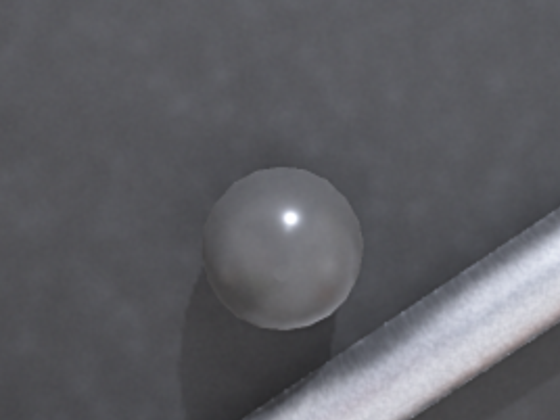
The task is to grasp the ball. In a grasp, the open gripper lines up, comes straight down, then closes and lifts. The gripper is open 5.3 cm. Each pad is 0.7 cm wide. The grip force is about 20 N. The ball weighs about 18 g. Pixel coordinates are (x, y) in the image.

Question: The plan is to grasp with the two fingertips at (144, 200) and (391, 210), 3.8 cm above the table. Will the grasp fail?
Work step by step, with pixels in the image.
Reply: Way in: clear.
Between the pads: nothing. They close 0.3 cm short of it.
Answer: Yes
